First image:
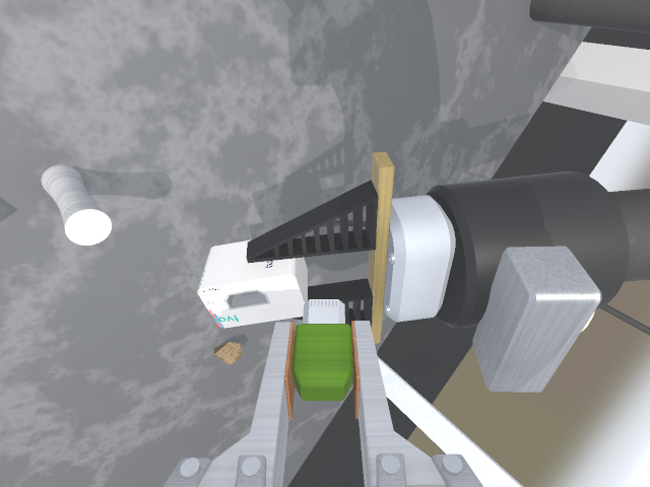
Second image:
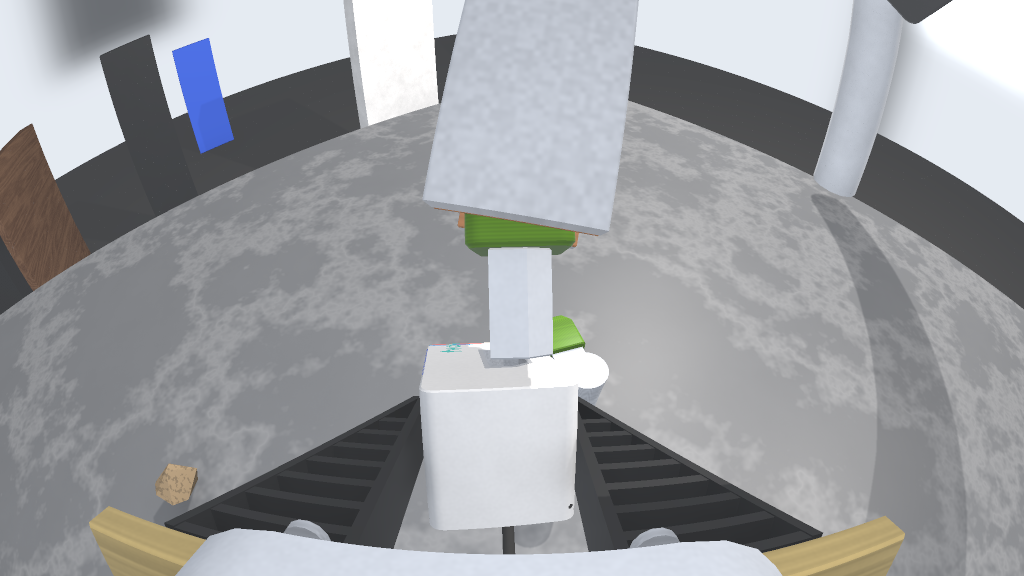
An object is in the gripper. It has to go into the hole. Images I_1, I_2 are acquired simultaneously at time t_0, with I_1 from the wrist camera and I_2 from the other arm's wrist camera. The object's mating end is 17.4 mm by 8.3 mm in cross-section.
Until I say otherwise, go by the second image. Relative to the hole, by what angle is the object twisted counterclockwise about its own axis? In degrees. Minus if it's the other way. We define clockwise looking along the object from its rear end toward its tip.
-10

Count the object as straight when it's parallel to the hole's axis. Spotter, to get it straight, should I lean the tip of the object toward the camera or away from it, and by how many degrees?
Away from the camera, 3°

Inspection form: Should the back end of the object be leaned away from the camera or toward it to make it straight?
The back end should be leaned 3° toward the camera.

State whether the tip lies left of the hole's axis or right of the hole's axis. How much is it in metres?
Right, 0.0033 m

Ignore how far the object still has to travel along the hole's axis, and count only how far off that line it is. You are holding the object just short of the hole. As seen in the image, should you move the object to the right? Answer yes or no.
No

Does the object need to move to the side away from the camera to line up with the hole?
Yes

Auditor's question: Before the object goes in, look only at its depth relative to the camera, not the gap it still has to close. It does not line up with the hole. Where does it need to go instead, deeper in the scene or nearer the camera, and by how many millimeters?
Deeper in the scene, 35.2 mm
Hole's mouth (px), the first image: (246, 299)
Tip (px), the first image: (324, 305)
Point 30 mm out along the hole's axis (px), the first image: (236, 357)
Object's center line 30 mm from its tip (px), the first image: (322, 369)
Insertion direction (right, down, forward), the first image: [-0.04, -0.65, 0.76]
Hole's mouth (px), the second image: (504, 357)
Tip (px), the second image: (522, 349)
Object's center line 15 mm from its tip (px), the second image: (520, 248)
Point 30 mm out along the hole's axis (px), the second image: (502, 225)
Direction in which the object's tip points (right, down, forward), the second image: [0.02, 1.00, 0.01]
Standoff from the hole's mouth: 0.0089 m
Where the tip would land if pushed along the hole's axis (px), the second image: (522, 406)
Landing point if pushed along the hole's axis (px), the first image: (323, 289)

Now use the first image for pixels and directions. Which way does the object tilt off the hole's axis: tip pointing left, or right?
Right

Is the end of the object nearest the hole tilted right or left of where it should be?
right
